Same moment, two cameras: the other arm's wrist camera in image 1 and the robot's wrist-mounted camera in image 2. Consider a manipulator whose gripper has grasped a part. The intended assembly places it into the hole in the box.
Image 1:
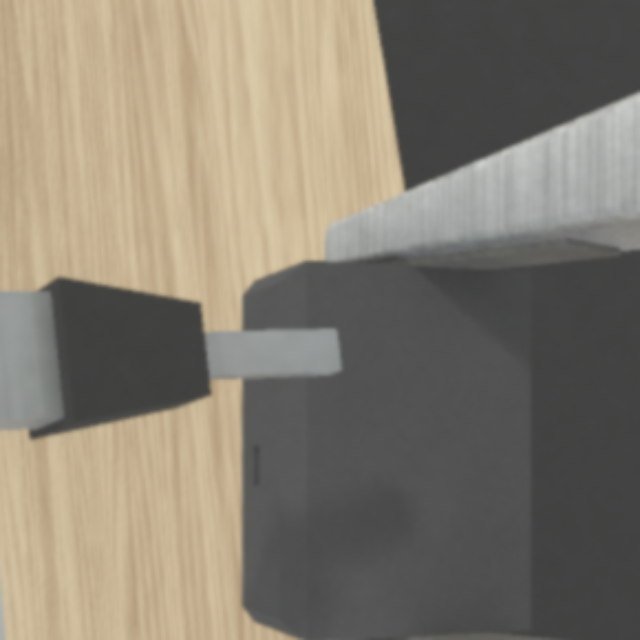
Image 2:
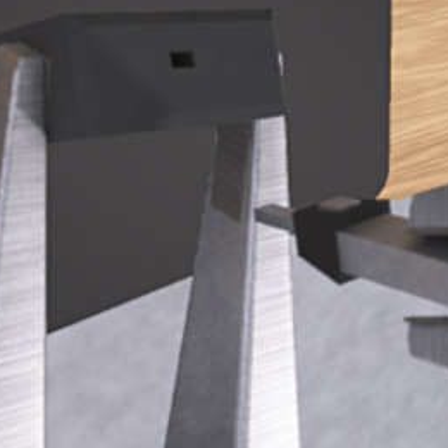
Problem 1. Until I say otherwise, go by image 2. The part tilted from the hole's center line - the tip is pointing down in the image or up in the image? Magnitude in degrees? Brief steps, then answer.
Tip at (263,212)
30 mm back along its center line: (376,245)
If it were straight, that would be at (383,206)
The difference has a component of 37.4 px down in the image
At about 6.56 px/mm, that's 37.4 / 6.56 = 5.7 mm
Its back end leans asin(5.7 / 30) = 11° that way, so its tip points up in the image
So: up, 11°
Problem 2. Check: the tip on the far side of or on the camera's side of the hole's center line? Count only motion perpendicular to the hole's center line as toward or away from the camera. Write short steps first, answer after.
Image 2: tip at (263,212), hole at (182,59)
Image 1: tip at (333,352), hole at (255,466)
Let g be the gap along the axis, d the offset away from image 2's camera, and s the offset downward in image 2
s ≈ 26.4 mm
In image 2 it looks 6.3 mm out along the axis: 0.56 g + 0.82 d - 0.1 s = 6.3
In image 1 it looks -7.1 mm out along the axis: 0.96 g - 0.29 s = -7.1
Solving: g = 0.6 mm, d = 10.5 mm
So: far side
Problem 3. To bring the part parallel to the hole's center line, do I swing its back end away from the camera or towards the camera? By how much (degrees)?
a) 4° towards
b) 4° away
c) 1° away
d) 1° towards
b
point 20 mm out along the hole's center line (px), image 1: (68,467)
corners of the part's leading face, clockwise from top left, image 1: (324,333), (337,328), (342,370), (329,375)
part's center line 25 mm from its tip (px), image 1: (69,360)
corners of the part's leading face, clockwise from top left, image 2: (252,208), (271,202), (273,215), (254,221)
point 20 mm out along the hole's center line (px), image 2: (258,42)
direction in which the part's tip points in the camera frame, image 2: [-0.71, -0.20, 0.68]
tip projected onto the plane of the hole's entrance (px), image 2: (261,212)
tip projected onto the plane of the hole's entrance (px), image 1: (338,352)
